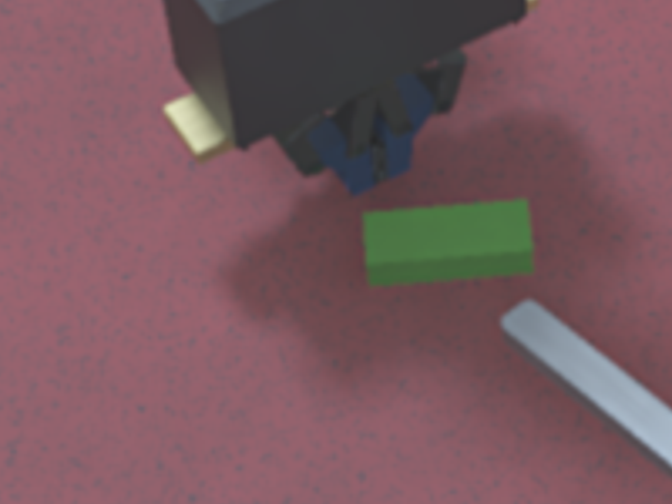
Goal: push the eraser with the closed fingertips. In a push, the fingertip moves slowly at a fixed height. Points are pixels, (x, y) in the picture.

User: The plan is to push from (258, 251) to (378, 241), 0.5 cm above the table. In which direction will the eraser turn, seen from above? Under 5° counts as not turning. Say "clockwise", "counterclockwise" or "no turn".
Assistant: no turn
